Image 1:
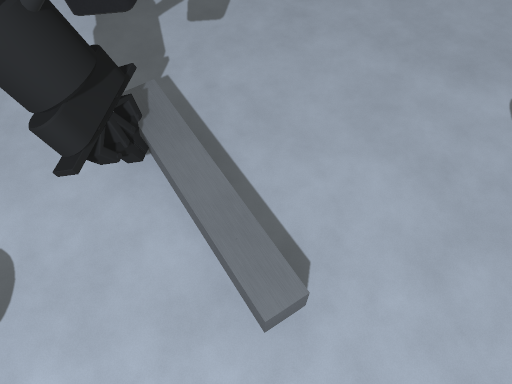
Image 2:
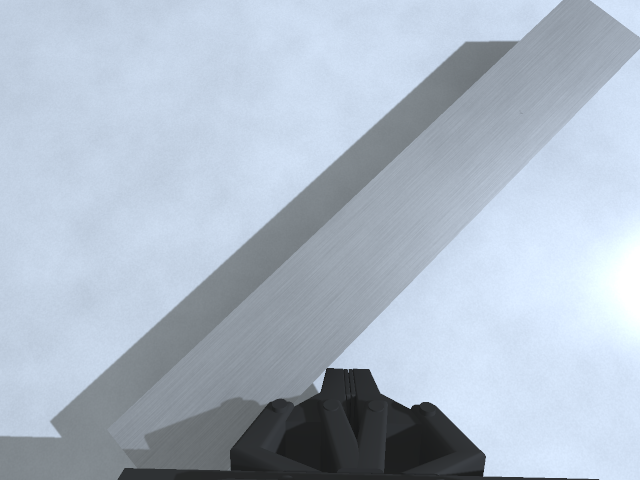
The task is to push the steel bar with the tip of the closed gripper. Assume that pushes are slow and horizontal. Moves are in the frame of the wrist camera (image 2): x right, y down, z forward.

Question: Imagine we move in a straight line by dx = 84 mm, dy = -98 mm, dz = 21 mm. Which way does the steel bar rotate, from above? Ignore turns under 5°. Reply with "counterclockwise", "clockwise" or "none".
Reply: none

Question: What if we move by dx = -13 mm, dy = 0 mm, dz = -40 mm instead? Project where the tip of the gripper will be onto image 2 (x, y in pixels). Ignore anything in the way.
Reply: (308, 452)
